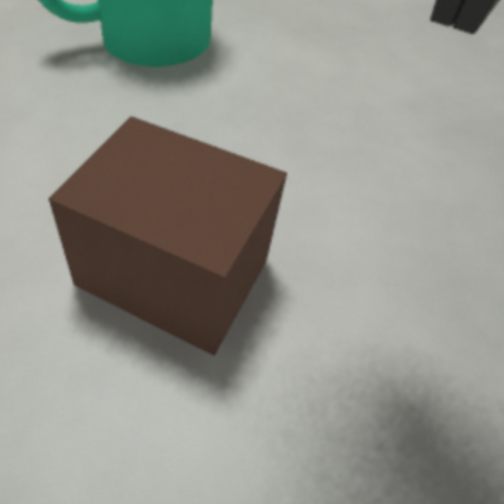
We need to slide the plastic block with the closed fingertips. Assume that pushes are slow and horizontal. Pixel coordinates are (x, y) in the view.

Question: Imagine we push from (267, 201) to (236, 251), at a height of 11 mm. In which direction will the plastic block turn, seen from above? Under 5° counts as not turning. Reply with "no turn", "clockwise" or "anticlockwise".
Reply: clockwise
